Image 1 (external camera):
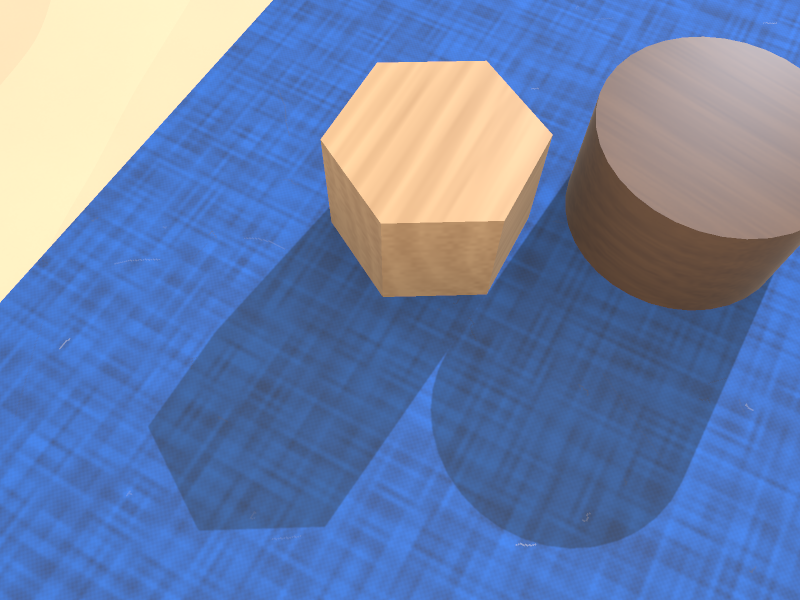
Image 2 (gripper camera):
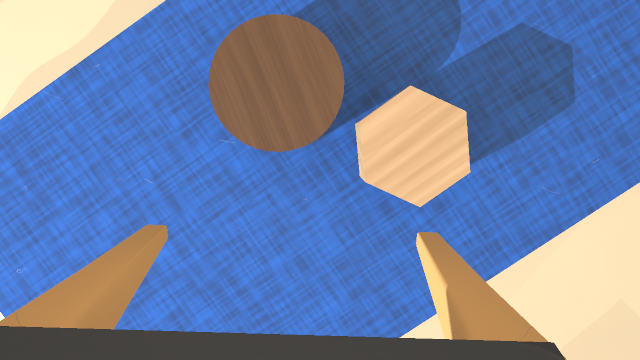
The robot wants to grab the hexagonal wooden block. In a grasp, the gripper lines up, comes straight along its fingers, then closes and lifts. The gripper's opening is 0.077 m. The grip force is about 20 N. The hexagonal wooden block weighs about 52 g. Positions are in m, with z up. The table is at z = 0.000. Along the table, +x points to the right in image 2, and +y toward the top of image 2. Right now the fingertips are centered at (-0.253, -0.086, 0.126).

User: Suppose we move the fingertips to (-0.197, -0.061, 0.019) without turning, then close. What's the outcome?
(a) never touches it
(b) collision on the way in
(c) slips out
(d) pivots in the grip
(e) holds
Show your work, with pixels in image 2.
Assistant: Open fingertips: (339, 144) and (486, 148)
Their height above the table: 0.019 m
Way in: clear.
The fingers overlap it by 0.021 m from their tips.
Width at the pads: 0.052 m
Once gripped, the pads press on it about 5° from head-on.
Weight: about 52 g
Center of mass: (408, 146)
The pads can hold that.
Answer: e
